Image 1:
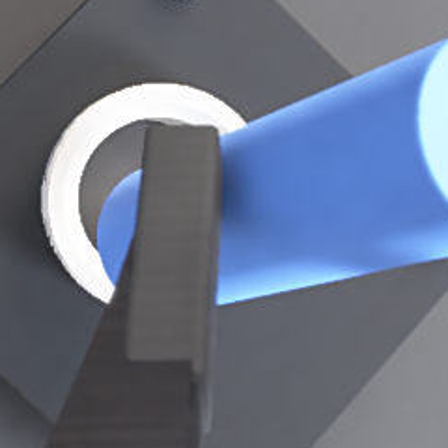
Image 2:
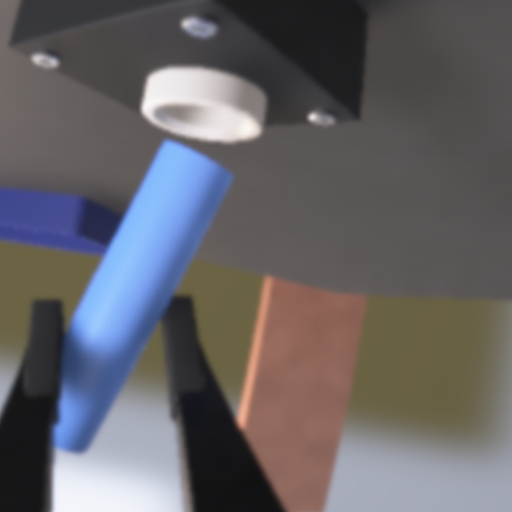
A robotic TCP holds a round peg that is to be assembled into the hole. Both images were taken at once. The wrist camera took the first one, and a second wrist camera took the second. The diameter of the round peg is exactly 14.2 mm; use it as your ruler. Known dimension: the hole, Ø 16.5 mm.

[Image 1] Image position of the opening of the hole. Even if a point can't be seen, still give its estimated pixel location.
(159, 197)

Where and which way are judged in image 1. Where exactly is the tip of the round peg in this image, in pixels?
(166, 238)

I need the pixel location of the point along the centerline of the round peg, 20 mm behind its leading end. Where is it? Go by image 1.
(256, 210)

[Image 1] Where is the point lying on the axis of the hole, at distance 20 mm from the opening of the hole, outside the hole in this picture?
(185, 204)

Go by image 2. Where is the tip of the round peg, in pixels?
(199, 159)

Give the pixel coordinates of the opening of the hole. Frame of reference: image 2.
(202, 121)

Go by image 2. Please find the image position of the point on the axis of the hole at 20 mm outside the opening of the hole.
(183, 224)

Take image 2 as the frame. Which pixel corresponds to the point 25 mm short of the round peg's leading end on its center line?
(136, 280)

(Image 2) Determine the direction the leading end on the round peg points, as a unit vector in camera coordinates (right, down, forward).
[0.46, -0.89, -0.03]

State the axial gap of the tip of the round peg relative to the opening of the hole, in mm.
8

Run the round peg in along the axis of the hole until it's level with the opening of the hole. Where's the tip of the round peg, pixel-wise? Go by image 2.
(206, 116)

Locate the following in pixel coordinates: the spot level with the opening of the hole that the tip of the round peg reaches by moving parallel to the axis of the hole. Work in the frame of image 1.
(156, 234)

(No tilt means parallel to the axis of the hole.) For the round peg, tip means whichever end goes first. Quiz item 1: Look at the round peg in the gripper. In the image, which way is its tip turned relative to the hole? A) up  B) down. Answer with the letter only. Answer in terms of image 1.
B

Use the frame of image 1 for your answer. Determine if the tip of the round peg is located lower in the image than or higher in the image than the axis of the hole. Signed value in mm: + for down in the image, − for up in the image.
4

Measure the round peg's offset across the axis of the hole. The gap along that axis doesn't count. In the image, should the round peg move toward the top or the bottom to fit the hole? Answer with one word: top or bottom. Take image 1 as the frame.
top

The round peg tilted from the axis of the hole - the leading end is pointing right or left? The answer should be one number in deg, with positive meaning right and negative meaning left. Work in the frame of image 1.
-16

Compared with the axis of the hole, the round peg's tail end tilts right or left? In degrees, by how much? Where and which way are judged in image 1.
16° right

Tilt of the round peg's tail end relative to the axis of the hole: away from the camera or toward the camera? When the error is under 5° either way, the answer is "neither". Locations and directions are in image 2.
away

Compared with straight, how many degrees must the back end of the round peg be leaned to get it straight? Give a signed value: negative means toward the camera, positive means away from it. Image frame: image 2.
-8°

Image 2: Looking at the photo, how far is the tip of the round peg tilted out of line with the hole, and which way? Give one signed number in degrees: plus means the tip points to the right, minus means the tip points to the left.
17°

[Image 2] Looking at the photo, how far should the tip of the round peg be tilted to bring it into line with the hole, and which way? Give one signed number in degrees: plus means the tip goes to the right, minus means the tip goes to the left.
-17°
